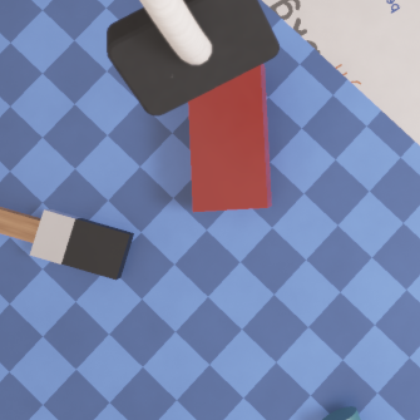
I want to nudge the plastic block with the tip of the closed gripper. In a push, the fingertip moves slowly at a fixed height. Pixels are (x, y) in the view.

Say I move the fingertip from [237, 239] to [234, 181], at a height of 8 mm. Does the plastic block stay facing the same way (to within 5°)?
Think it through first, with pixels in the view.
In the view, it goes mostly up.
The center of mass is at [230, 135].
The push's line passes through the center of mass.
Pushing up, through the center of mass, slides it with almost no turn.
Answer: Yes.
